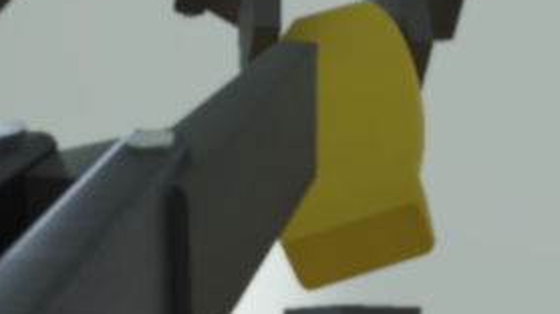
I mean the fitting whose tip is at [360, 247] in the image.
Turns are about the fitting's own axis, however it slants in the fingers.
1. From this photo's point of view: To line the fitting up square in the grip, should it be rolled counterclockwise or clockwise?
Clockwise
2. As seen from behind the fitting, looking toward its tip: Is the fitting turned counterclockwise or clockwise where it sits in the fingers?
Clockwise
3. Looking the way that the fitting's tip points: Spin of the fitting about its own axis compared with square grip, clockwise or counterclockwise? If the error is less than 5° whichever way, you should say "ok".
Clockwise
